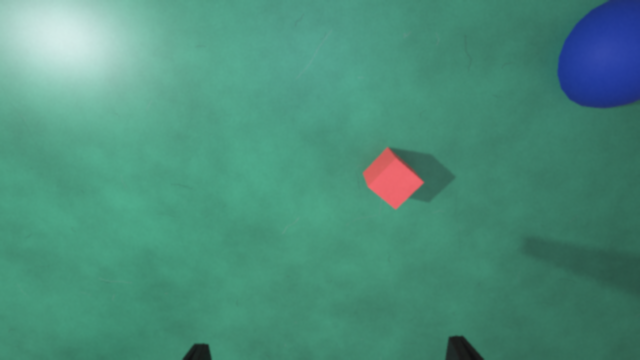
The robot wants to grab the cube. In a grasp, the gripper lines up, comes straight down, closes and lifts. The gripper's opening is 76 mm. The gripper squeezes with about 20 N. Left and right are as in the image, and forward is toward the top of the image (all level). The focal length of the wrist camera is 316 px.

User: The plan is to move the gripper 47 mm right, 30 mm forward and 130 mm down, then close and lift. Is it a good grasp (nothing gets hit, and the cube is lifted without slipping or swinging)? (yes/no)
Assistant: no
